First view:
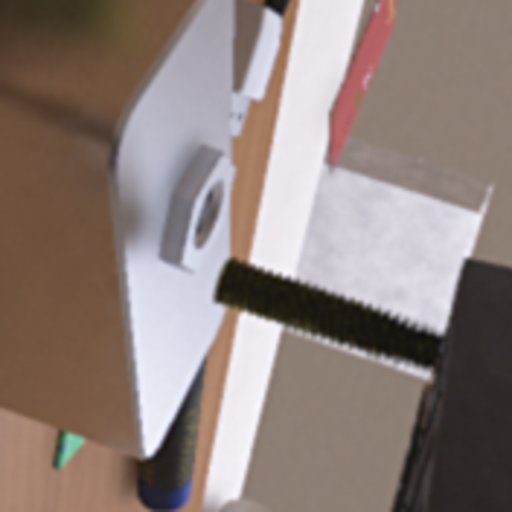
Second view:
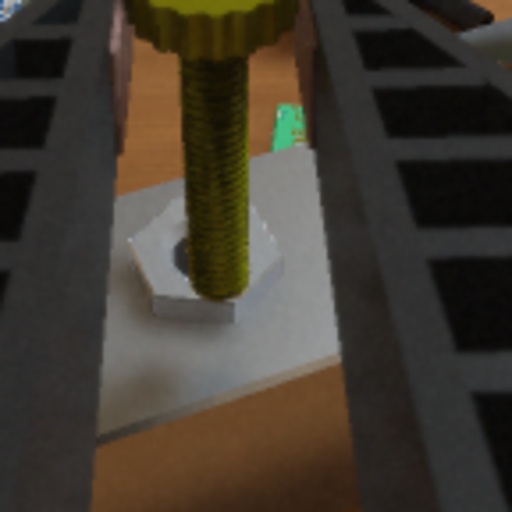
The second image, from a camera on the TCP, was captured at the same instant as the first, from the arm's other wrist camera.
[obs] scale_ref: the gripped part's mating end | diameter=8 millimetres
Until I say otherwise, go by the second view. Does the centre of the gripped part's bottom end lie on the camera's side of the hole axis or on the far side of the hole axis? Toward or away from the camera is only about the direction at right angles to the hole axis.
camera's side
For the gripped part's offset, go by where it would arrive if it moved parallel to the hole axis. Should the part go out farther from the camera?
Yes
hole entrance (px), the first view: (209, 214)
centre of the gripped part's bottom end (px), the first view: (222, 279)
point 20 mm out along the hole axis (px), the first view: (326, 253)
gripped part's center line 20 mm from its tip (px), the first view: (347, 322)
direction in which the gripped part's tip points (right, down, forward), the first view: [-0.94, -0.31, 0.12]
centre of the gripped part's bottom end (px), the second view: (219, 279)
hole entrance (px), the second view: (204, 247)
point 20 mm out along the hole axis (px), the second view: (200, 139)
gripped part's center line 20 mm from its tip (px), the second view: (216, 163)
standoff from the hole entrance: 8 mm
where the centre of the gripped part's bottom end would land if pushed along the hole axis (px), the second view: (220, 320)
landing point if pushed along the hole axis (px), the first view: (175, 263)
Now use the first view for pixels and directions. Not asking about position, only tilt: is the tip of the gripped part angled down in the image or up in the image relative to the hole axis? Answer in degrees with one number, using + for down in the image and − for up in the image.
0.0
